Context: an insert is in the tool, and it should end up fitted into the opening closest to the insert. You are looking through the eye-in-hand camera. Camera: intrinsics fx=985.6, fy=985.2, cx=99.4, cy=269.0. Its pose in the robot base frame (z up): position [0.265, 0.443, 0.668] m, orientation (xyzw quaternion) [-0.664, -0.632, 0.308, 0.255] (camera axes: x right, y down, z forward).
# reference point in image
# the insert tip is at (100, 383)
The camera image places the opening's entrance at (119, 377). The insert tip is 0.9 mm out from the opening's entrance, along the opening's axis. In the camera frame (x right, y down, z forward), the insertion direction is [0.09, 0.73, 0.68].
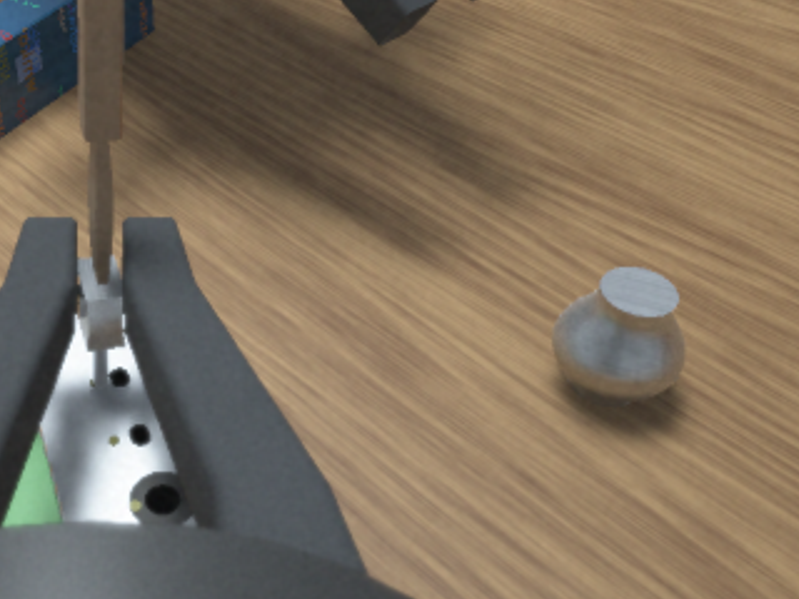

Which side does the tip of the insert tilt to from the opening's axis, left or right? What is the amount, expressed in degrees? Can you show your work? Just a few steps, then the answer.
Tip at (100, 383)
50 mm back along its center line: (100, 137)
If it were straight, that would be at (70, 162)
The difference has a component of 32.9 px right
At about 6.7 px/mm, that's 32.9 / 6.7 = 4.9 mm
Its top leans asin(4.9 / 50) = 6° that way, so its tip points left
So: 6° left
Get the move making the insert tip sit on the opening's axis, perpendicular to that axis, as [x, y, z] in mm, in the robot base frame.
[-1.9, 3.5, 0.0]
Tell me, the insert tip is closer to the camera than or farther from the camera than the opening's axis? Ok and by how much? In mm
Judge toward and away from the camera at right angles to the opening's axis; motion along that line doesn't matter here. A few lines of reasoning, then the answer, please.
Tip at (100, 383), opening at (119, 377)
Gap along the axis ≈ 0.9 mm
Pushed straight in, it lands at (100, 386)
Its miss has a component of 6.8 px closer to the camera
Scale that way ≈ 4.18 px/mm
Offset = 6.8 / 4.18 = 1.6 mm
So: 1.6 mm closer
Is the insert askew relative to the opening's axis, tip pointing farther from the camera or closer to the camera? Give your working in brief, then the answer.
If it were straight, the insert would be seen about 41° from end-on
It's seen about 48° from end-on
Its top leans 48 - 41 = 7° farther from the camera, so its tip points closer to the camera
So: closer
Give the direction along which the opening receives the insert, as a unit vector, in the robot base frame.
[0.00, 0.00, -1.00]
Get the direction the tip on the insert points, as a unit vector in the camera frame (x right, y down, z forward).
[0.00, 0.81, 0.58]
